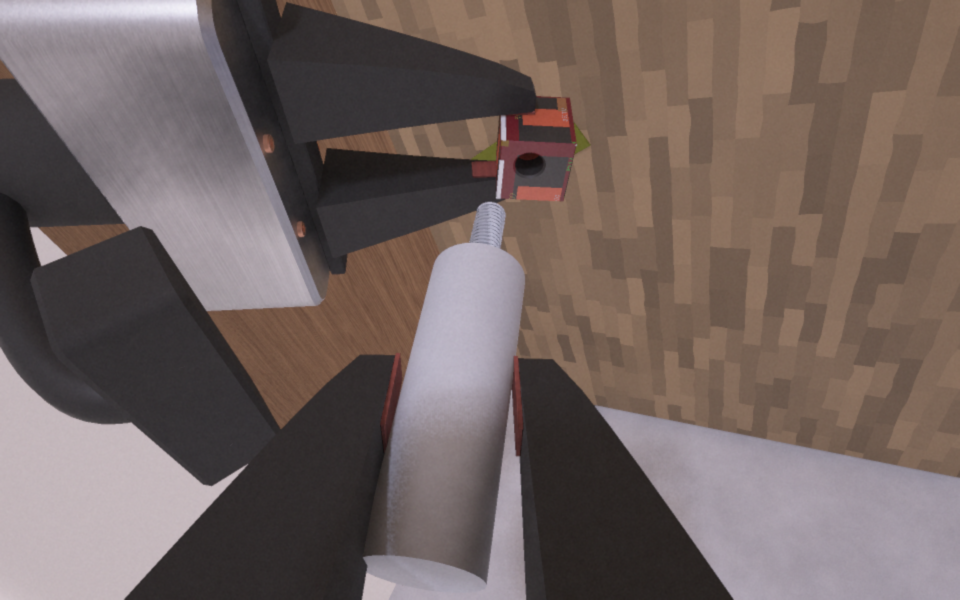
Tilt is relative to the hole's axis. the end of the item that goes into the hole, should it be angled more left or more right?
left

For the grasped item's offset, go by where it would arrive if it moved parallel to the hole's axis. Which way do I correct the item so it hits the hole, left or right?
right

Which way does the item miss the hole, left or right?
left

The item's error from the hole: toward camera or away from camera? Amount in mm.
Toward camera, 8.5 mm.

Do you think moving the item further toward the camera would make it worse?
Yes

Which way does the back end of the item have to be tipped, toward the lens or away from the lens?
Away from the lens

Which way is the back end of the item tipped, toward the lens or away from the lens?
Toward the lens
